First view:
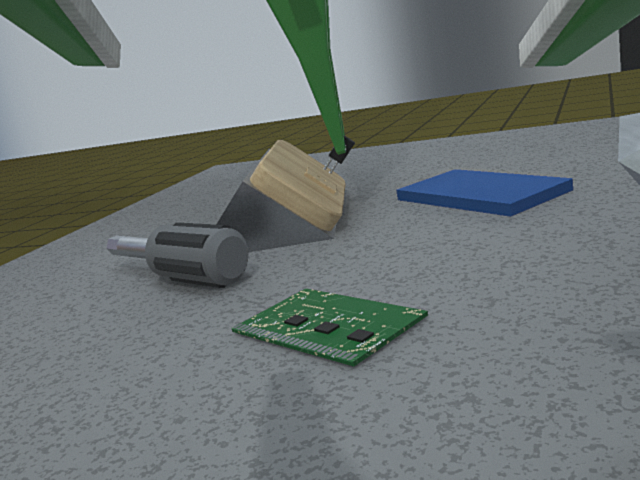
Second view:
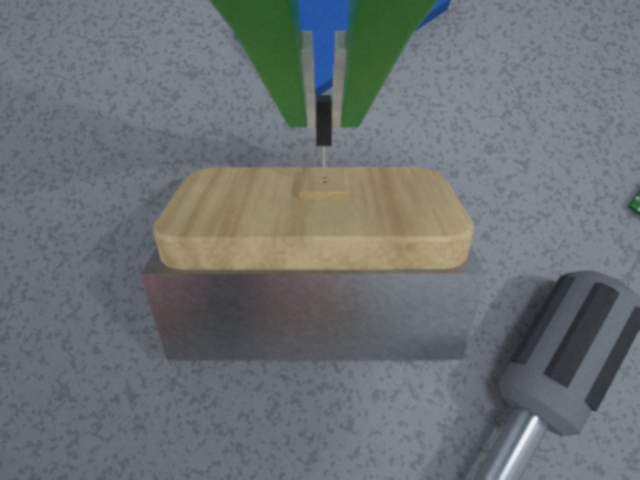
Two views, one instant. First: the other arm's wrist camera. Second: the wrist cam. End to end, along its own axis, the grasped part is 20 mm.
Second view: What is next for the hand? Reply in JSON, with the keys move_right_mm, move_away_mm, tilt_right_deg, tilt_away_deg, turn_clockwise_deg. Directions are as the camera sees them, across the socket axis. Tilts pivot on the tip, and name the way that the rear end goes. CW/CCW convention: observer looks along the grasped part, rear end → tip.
{"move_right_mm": -0.2, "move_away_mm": -0.1, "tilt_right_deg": 0, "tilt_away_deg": 0, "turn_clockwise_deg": 0}
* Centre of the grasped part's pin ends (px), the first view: (327, 171)
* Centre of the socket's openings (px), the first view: (322, 178)
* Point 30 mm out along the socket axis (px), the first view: (353, 129)
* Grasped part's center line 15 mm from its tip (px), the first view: (343, 147)
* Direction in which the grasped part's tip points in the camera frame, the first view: [-0.54, 0.80, 0.28]
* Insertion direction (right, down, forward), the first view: [-0.53, 0.80, 0.28]
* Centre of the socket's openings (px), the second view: (323, 179)
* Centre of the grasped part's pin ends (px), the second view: (324, 165)
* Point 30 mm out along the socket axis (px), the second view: (323, 79)
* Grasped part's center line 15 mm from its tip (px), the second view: (323, 116)
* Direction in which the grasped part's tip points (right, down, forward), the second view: [0.01, 0.84, 0.54]
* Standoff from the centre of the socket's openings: 4.8 mm
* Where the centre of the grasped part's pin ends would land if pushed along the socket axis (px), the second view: (324, 179)
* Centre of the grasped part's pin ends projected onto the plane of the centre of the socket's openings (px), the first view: (322, 178)
